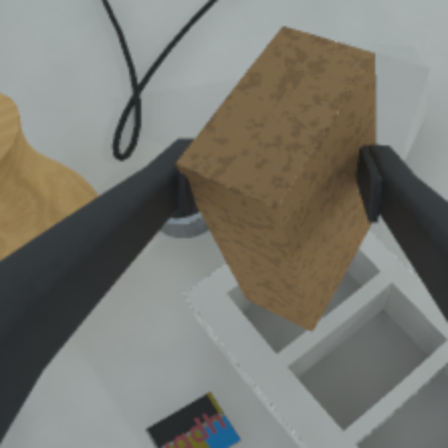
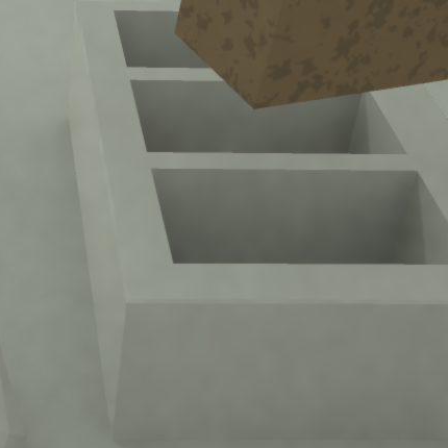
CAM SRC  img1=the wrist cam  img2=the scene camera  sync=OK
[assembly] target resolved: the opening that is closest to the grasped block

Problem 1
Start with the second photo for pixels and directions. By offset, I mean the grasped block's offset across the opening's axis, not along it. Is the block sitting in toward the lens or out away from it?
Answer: out
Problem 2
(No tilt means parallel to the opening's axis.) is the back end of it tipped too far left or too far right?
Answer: right
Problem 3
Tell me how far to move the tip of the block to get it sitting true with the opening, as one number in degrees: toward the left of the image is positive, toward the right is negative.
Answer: -5°
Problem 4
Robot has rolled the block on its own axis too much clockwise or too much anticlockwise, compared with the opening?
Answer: anticlockwise
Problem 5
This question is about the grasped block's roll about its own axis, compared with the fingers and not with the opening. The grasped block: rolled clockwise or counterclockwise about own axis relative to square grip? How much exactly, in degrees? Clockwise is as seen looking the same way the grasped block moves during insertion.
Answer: 28° clockwise
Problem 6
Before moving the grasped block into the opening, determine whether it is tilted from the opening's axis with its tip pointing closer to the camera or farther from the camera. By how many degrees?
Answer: 2° farther
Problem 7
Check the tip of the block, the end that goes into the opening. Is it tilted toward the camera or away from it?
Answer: Away from it
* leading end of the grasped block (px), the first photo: [312, 258]
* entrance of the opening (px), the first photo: [304, 282]
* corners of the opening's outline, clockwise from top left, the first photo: [226, 293], [329, 218], [381, 271], [276, 354]
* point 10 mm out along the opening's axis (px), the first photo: [304, 272]
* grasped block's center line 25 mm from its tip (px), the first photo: [304, 223]
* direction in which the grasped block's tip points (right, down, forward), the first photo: [0.11, 0.55, 0.83]
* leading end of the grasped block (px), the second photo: [327, 54]
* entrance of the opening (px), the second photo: [303, 213]
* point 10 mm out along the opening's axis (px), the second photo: [313, 165]
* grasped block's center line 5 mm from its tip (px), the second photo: [336, 27]
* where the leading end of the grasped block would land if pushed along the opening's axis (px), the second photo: [296, 201]
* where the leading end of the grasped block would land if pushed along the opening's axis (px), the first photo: [312, 290]
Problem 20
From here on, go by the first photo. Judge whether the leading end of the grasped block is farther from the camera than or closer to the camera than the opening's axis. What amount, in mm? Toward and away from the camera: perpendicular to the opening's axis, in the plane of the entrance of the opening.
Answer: 3.1 mm closer
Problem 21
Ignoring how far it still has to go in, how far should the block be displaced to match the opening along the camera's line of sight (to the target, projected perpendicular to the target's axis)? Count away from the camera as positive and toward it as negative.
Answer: +3.1 mm
